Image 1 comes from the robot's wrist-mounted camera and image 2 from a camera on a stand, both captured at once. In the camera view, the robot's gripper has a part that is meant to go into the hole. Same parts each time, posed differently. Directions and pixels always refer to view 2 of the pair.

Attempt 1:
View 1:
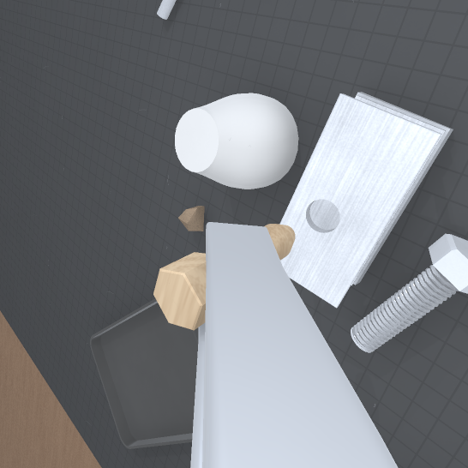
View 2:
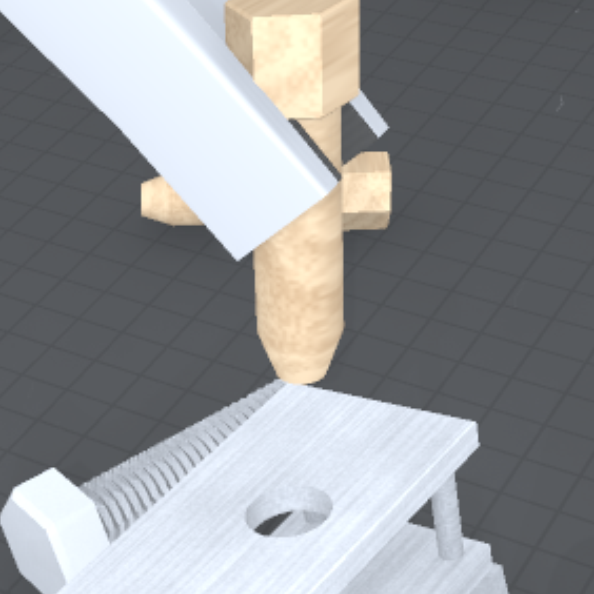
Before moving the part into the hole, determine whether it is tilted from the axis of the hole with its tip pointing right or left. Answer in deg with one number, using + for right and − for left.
-7
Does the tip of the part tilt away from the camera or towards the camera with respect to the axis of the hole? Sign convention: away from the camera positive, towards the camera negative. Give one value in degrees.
-1
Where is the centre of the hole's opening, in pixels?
[288, 510]
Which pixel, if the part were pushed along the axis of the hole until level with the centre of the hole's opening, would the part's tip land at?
[324, 503]
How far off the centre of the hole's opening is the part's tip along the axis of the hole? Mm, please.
28.7 mm

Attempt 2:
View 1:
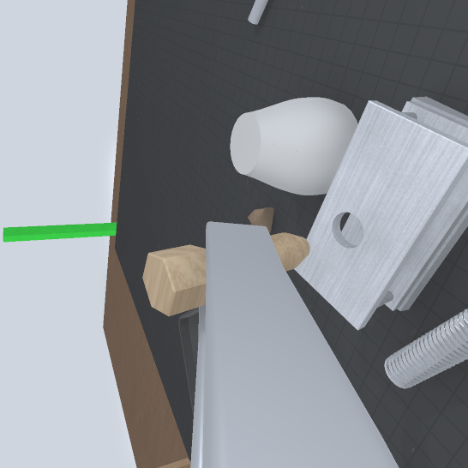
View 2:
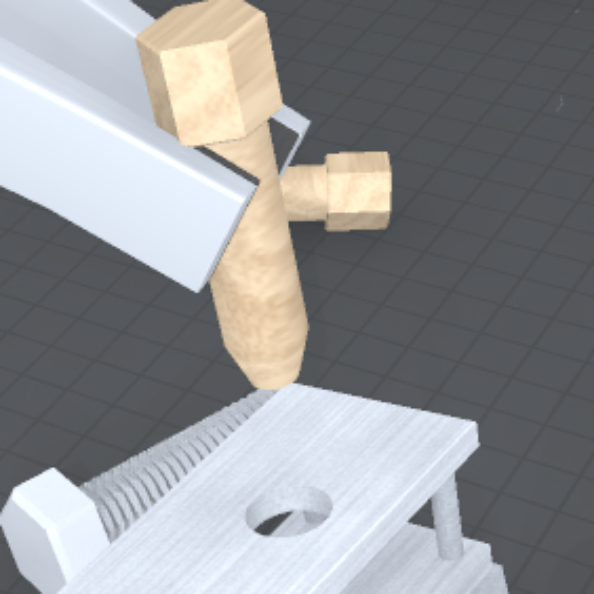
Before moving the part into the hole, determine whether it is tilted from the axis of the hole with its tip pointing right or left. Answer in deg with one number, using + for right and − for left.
1
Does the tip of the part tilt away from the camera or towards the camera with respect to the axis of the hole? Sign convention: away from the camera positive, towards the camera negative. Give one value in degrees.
2
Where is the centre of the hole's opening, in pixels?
[288, 510]
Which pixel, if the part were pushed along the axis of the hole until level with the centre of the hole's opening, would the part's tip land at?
[298, 503]
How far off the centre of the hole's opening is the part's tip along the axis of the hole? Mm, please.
28.0 mm

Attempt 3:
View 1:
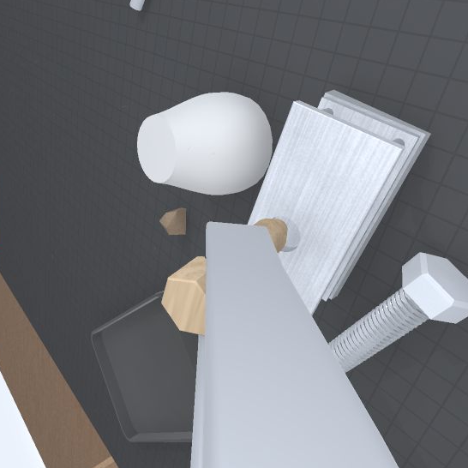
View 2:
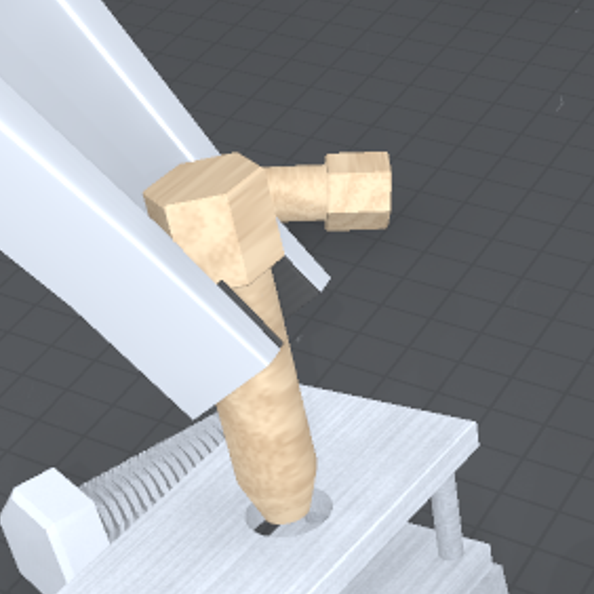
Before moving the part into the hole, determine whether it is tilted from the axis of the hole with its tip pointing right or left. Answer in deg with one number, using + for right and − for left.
3
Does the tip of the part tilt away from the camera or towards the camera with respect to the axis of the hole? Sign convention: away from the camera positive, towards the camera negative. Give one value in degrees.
-3
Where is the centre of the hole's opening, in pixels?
[288, 510]
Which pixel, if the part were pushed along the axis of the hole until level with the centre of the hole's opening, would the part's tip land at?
[289, 522]
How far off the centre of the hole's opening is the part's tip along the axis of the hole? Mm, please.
2.7 mm

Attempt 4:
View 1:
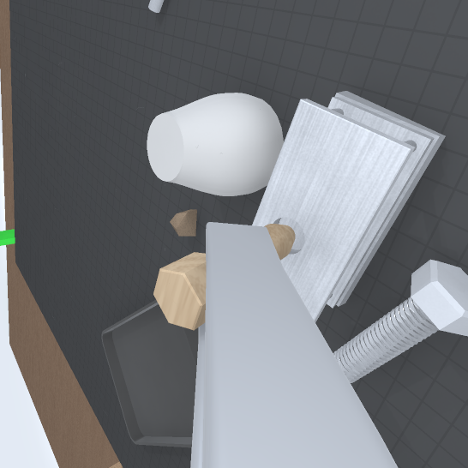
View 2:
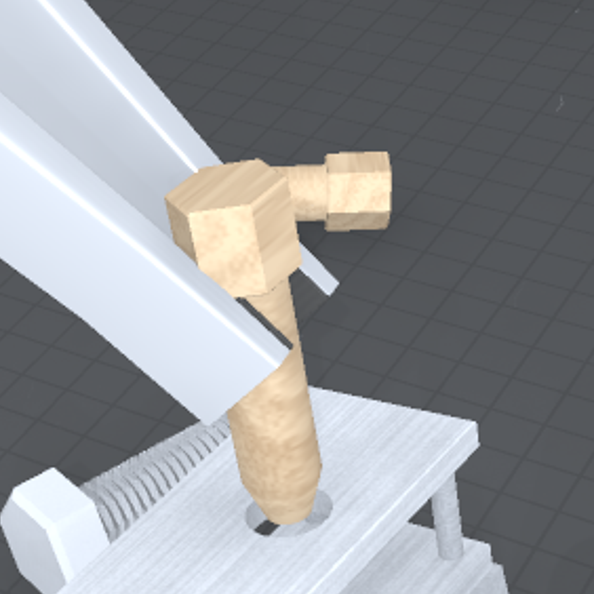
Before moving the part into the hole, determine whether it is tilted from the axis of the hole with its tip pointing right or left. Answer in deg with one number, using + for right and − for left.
0
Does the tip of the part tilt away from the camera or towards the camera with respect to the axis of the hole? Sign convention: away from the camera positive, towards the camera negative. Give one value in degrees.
0
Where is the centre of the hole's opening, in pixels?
[288, 510]
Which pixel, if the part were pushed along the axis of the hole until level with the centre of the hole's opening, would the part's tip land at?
[289, 512]
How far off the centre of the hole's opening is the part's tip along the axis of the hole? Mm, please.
0.5 mm

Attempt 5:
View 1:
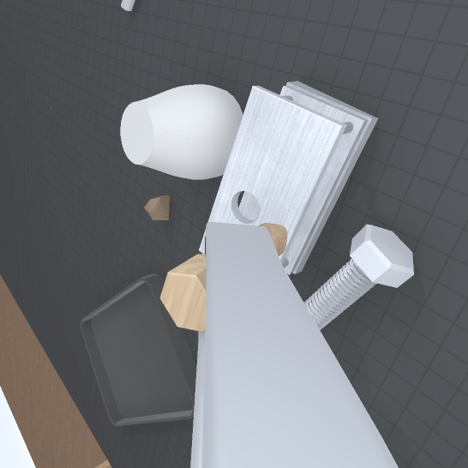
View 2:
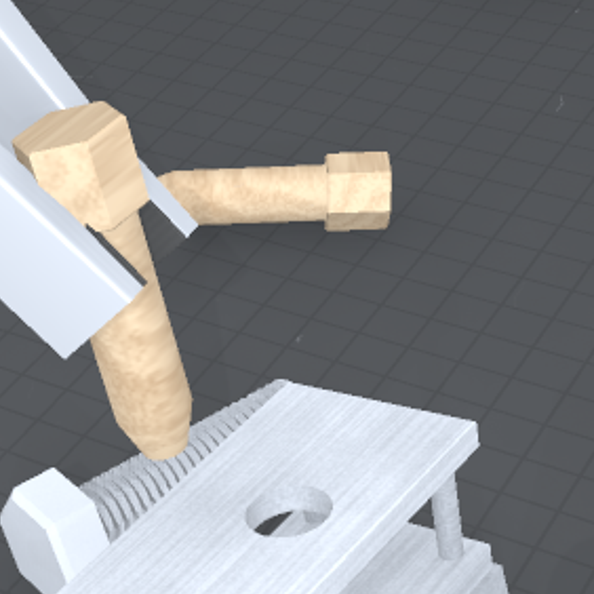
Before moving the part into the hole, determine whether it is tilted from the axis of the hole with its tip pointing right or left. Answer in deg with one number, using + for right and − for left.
3
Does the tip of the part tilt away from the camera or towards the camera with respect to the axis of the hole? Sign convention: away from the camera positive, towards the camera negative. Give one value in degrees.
-1
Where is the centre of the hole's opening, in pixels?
[288, 510]
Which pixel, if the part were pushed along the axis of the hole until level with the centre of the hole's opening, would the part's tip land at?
[176, 494]
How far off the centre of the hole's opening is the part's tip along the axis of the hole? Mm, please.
11.0 mm
